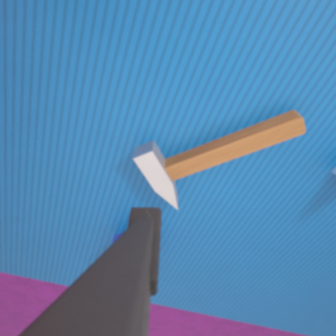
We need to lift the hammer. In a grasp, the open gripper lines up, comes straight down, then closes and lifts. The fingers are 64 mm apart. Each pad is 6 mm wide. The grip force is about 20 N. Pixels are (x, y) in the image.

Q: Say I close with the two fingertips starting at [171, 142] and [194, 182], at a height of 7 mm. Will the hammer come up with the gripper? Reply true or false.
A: true
